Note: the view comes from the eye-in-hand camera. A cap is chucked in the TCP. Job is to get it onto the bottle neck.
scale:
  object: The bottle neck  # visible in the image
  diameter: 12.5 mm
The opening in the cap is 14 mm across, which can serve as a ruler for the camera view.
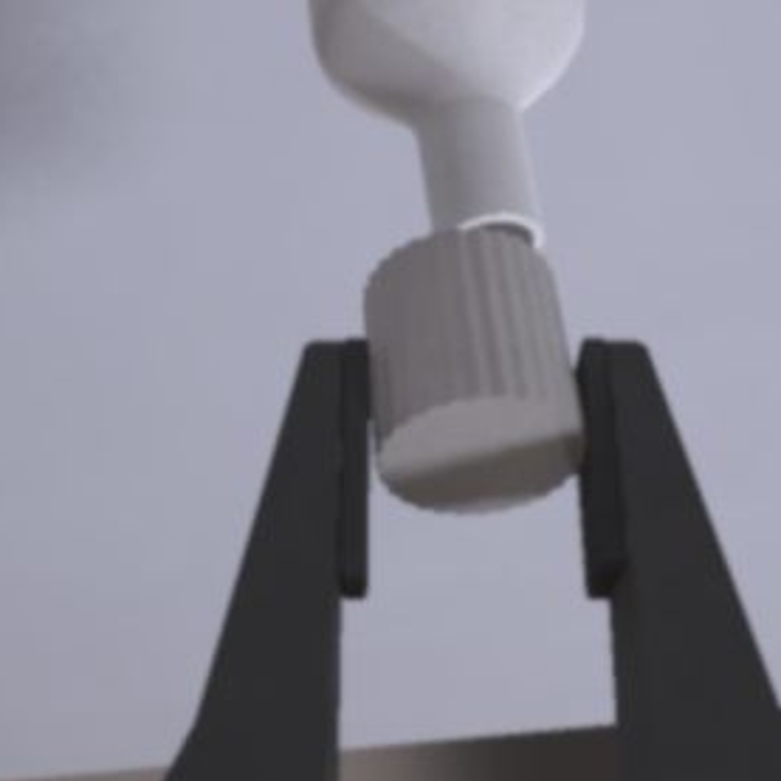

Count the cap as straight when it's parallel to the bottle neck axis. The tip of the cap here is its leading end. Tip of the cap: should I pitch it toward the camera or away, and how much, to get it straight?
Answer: Toward, 11.3°
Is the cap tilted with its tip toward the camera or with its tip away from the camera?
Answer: It's tilted 11.3° with its tip away from the camera.
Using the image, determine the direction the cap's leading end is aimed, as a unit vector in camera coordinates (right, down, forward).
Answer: [-0.08, -0.75, 0.66]
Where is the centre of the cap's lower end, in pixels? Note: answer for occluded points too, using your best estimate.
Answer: (458, 294)
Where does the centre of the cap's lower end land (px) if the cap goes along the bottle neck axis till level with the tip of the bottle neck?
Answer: (442, 198)
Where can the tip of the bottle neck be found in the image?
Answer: (489, 246)
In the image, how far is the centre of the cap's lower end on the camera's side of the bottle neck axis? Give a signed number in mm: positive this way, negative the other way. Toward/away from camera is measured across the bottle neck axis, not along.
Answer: 11.3
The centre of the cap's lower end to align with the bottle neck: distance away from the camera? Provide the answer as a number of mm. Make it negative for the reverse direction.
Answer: 11.3
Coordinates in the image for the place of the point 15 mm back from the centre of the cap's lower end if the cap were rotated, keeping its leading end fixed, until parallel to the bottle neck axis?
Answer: (481, 431)
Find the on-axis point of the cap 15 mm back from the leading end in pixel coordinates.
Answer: (475, 416)
